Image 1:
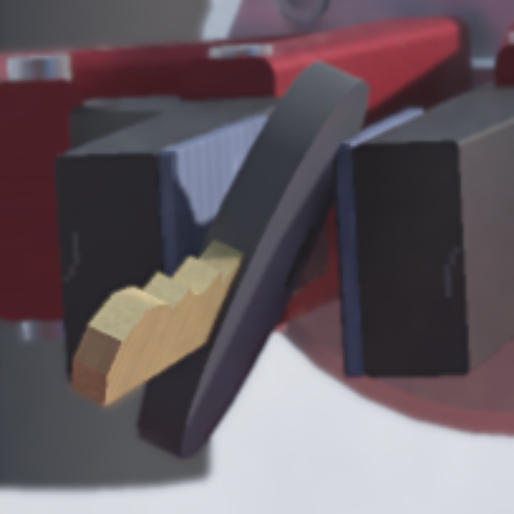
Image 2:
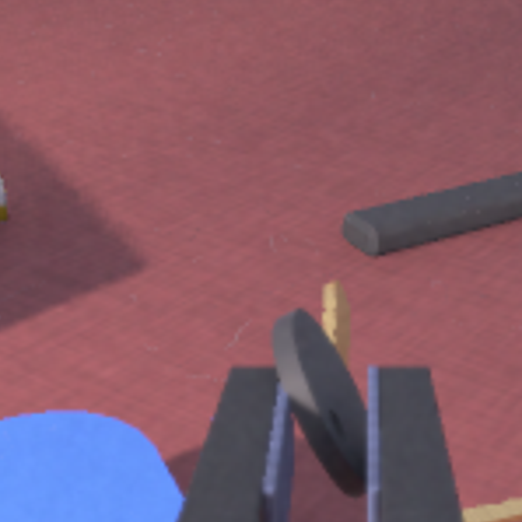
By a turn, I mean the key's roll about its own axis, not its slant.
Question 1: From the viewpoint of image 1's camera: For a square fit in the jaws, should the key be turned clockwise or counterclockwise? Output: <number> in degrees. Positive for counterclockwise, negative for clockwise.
26.9
